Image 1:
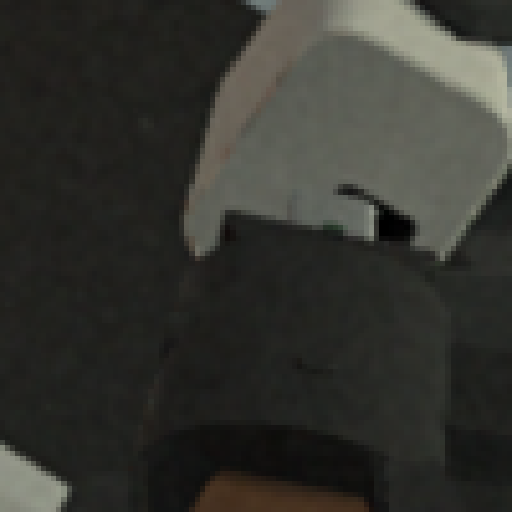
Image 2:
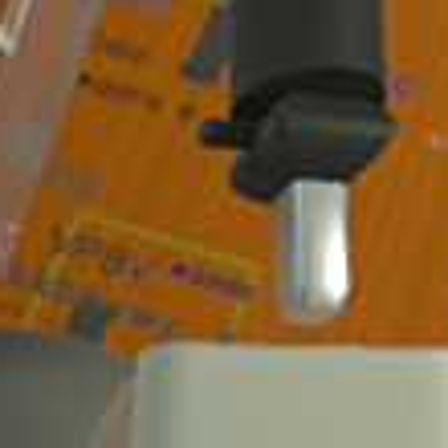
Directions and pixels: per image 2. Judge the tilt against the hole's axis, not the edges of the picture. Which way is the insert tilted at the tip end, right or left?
Right

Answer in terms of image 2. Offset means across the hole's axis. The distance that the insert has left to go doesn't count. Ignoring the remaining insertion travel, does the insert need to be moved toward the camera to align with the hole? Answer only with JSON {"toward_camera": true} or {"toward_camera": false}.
{"toward_camera": true}

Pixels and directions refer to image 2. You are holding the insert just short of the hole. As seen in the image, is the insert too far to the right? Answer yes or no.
Yes
